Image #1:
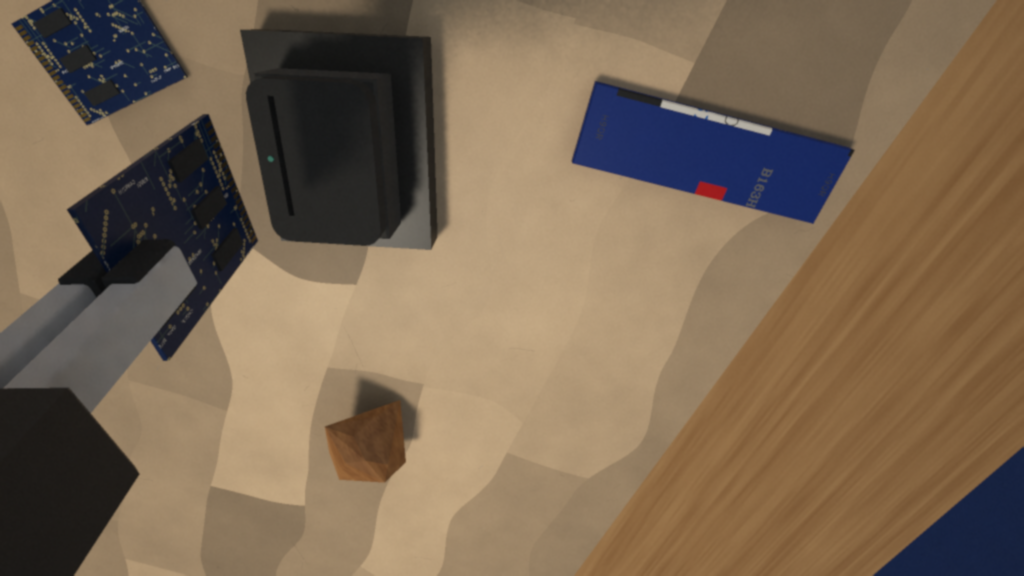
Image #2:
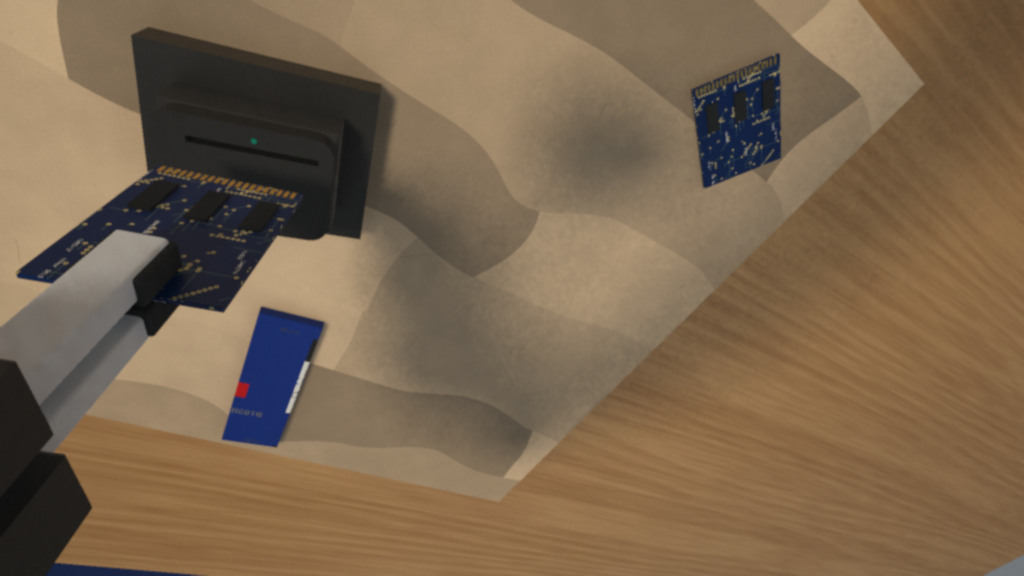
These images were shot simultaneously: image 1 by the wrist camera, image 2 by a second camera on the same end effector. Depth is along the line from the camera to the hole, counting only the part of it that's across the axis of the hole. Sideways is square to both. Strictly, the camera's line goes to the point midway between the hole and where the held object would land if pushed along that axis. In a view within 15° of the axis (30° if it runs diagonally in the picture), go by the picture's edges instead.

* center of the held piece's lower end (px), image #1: (233, 182)
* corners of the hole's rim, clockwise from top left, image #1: (267, 95), (273, 95), (294, 216), (289, 215)
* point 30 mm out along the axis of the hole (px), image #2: (231, 188)

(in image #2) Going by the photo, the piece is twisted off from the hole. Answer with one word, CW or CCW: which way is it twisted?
CCW

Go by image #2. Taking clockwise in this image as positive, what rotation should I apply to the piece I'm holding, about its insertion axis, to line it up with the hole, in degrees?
+3°

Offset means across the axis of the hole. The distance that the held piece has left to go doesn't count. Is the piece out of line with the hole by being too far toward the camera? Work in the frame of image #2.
Yes

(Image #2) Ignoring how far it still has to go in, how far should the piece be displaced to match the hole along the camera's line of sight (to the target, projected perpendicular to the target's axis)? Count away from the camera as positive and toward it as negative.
+1.5 mm

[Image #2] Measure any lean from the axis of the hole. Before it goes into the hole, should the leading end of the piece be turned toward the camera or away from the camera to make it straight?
away

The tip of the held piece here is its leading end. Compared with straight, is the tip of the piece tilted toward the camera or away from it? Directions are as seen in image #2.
The tip is tilted 7° toward the camera.
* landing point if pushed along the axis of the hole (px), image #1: (277, 159)
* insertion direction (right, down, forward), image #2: [-0.17, -0.59, 0.79]
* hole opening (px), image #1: (281, 159)
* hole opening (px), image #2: (254, 151)
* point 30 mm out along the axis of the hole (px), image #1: (236, 183)
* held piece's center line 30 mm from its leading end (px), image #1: (182, 233)
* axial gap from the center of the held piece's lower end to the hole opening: 28.8 mm
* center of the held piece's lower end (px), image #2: (232, 181)
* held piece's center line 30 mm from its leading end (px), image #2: (181, 233)

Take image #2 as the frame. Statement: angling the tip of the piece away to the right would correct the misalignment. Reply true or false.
false

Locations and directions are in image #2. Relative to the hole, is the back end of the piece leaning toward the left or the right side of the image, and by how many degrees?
Toward the left side, 7 degrees
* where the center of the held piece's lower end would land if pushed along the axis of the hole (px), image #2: (254, 146)
